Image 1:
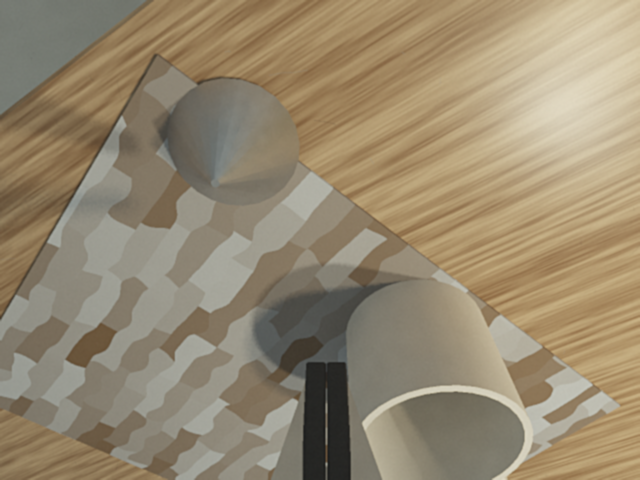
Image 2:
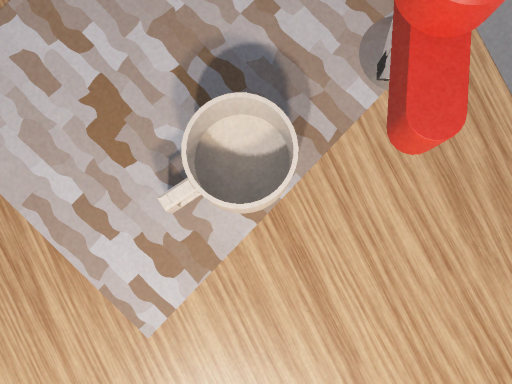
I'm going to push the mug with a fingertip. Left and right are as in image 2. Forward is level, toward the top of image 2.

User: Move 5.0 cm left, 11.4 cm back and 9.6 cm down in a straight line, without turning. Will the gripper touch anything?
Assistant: No.
